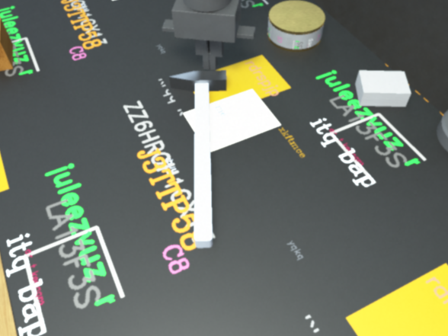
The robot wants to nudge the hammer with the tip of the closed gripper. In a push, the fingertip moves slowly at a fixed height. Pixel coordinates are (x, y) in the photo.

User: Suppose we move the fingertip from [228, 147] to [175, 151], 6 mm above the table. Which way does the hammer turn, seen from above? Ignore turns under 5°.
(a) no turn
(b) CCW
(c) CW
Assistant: c
